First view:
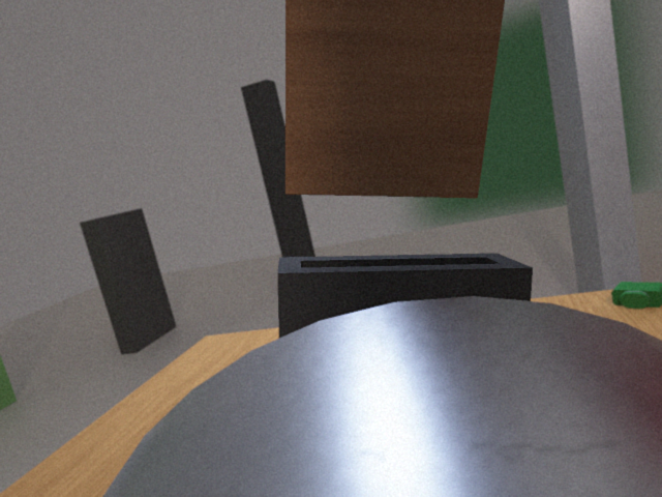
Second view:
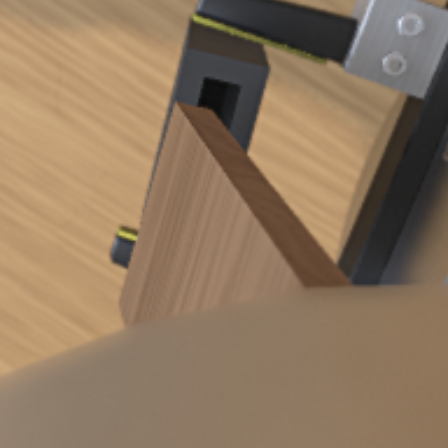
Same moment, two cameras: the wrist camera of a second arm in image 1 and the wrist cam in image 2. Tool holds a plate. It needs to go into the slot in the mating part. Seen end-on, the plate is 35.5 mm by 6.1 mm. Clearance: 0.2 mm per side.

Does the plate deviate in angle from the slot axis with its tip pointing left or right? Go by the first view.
Left
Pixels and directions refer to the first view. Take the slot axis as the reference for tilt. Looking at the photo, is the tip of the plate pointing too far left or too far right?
It's pointing too far left.
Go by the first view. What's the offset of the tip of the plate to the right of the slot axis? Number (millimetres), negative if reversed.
-4
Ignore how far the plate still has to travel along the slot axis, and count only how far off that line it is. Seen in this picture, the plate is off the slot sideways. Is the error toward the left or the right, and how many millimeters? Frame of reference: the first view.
Toward the left, 4 mm
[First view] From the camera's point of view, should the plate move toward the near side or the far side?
Toward the near side.
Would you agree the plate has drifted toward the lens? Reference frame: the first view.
No
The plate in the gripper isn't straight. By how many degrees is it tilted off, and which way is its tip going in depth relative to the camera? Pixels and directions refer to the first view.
10°, tip away from the camera
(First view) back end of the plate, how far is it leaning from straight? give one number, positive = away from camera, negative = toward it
-10°
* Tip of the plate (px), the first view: (380, 192)
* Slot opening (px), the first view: (398, 262)
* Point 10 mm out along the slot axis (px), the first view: (399, 207)
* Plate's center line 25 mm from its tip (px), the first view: (389, 49)
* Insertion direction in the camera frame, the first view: [0.00, 0.99, 0.17]
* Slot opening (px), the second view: (197, 179)
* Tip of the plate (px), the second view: (163, 208)
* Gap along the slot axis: 12 mm
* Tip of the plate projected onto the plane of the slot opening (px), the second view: (166, 187)
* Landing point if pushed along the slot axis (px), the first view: (379, 257)
